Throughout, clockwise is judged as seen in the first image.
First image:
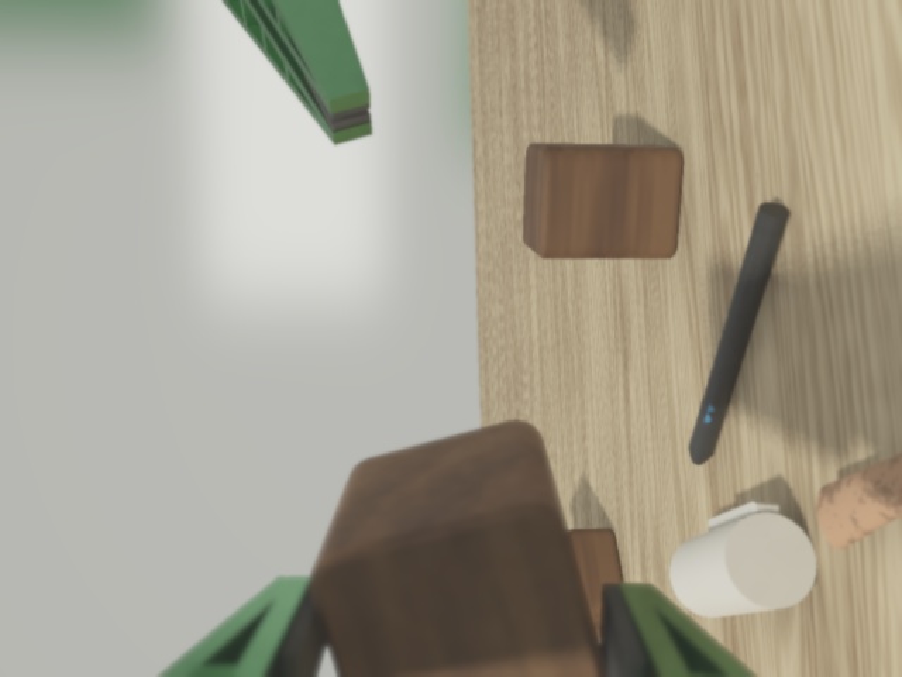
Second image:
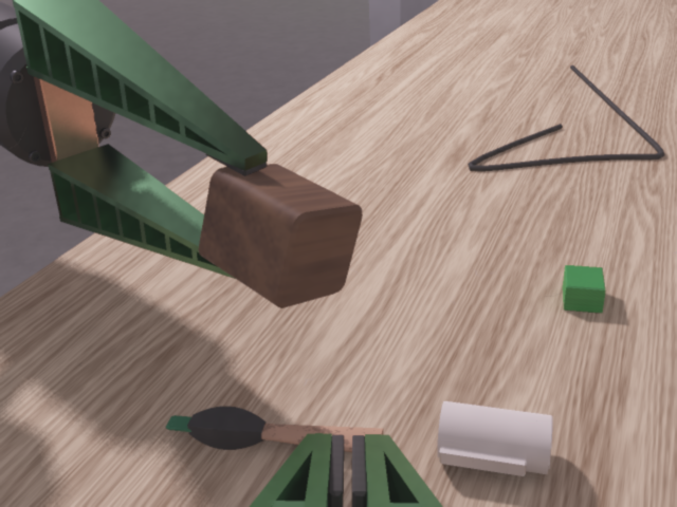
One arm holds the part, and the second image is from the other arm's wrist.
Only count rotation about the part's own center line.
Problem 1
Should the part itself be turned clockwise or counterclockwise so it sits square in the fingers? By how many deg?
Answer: Clockwise, 16 deg
